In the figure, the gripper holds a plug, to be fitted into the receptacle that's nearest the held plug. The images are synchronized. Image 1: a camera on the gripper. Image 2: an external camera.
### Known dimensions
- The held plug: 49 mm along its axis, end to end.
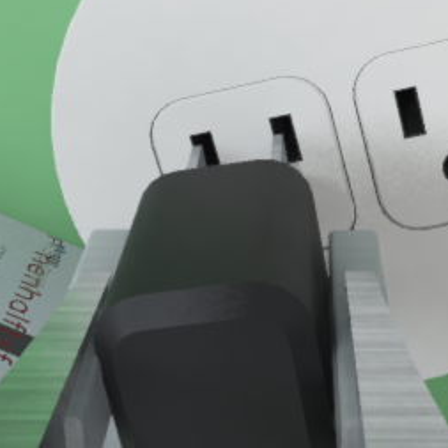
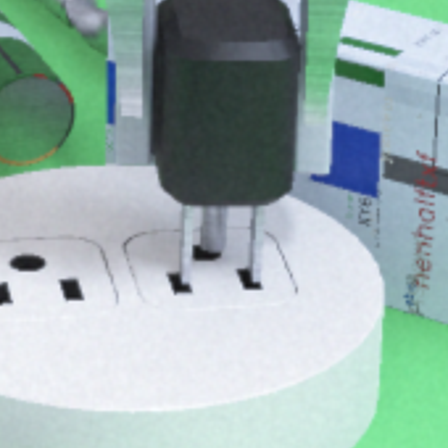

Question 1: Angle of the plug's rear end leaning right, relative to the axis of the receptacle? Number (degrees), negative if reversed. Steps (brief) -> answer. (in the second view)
Tip at [216, 262]
30 mm back along its center line: [223, 113]
If it were straight, that would be at [221, 113]
The difference has a component of 2.4 px right
At about 5.63 px/mm, that's 2.4 / 5.63 = 0.4 mm
Its rear end leans asin(0.4 / 30) = 1° that way, so its tip points left
=> 1
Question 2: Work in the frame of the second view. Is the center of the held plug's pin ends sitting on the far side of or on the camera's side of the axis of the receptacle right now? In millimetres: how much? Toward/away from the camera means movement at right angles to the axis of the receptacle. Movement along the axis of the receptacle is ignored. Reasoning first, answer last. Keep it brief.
The second view: tip at [216, 262], receptacle at [209, 267]
The first view: tip at [246, 186], receptacle at [254, 176]
Let g be the gap along the axis, d the offset away from the second view's camera, and s the offset to the right in the second view
s ≈ 1.3 mm
In the second view it looks 0.9 mm out along the axis: 0.88 g + 0.47 d = 0.9
In the first view it looks 1.6 mm out along the axis: 0.48 g + 0.87 d + 0.12 s = 1.6
Solving: g = 0.2 mm, d = 1.6 mm
=> far side, 1.6 mm
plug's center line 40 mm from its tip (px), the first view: [223, 359]
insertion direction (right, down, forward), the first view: [0.02, -0.30, 0.95]
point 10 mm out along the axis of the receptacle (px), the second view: [210, 218]
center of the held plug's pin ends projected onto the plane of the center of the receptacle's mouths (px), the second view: [216, 264]
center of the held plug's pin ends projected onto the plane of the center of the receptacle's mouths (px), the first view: [247, 185]
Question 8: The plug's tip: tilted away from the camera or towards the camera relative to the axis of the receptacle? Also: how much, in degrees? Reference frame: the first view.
0°
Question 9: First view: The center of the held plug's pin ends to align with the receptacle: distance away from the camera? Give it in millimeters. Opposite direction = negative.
-1.7
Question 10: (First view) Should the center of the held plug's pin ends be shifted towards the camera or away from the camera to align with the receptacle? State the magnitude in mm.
towards, 1.7 mm
